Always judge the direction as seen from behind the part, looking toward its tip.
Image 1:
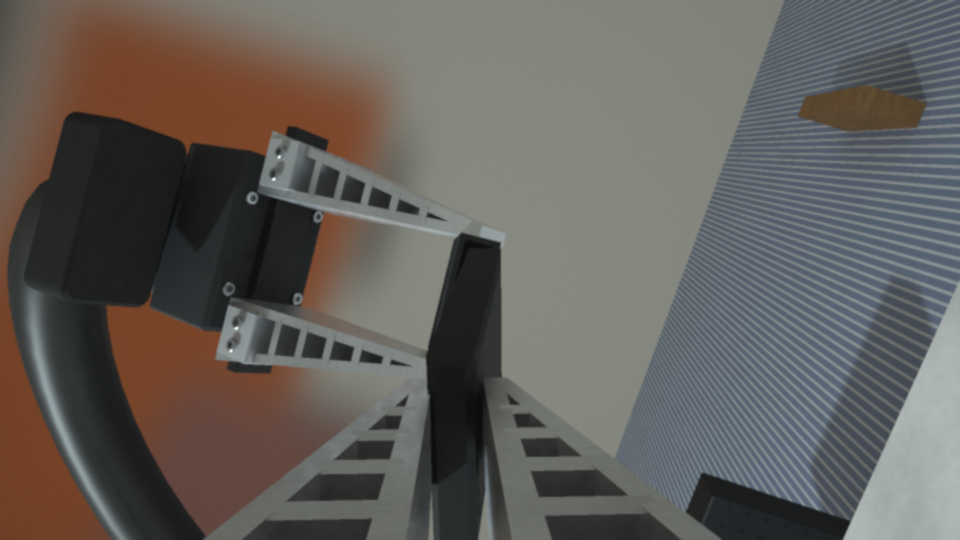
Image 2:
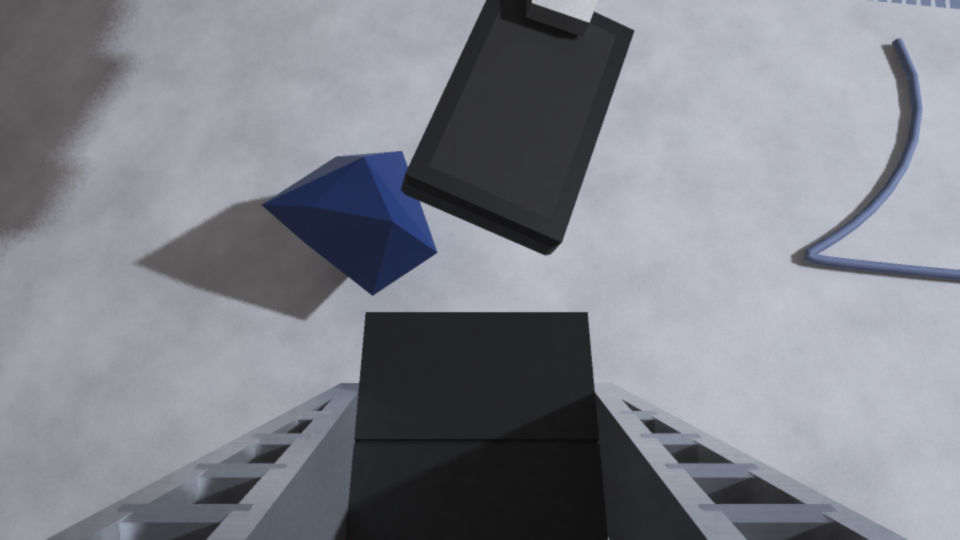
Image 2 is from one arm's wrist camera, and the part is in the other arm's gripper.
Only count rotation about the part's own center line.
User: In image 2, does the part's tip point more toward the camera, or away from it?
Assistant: toward
